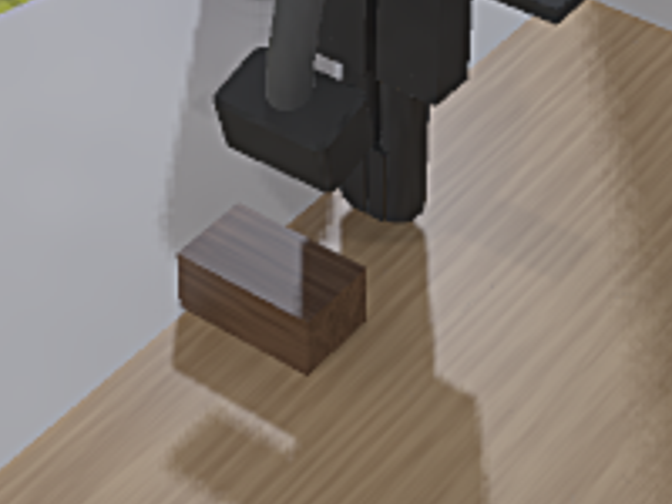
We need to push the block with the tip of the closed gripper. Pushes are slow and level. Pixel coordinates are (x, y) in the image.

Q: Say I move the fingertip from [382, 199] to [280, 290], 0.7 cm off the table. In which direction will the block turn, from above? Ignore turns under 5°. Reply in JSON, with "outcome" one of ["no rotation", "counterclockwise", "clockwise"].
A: {"outcome": "no rotation"}
